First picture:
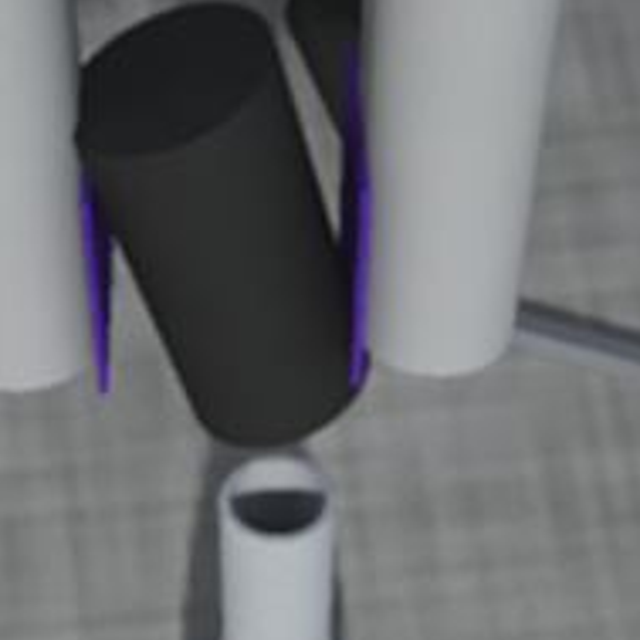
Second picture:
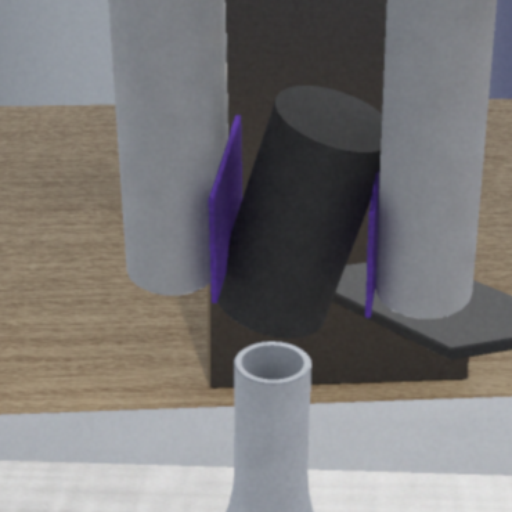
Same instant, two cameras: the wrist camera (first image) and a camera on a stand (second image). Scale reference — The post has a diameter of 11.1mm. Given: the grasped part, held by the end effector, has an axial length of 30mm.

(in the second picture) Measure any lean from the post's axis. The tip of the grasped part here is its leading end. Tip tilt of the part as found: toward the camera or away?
As found, the tip is tilted 3° away from the camera.
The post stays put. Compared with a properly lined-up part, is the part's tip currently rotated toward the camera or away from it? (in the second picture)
The tip is rotated 3° away from the camera.
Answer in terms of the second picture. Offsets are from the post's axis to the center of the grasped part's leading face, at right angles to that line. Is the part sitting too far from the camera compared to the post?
No
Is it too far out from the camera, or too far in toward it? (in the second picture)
Too far in toward the camera, 3 mm.
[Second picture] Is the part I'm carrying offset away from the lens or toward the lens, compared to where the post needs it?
It's offset toward the lens.
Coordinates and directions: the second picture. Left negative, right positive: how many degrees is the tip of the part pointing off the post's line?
-16°
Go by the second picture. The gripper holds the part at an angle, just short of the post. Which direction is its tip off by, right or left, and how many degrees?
Left, 16 degrees
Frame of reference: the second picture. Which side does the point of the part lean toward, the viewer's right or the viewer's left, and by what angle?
The viewer's left, 16°
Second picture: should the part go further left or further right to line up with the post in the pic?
further right
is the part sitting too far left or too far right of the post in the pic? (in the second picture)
too far left
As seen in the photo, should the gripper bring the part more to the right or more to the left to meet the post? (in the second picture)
It should bring it more to the right.
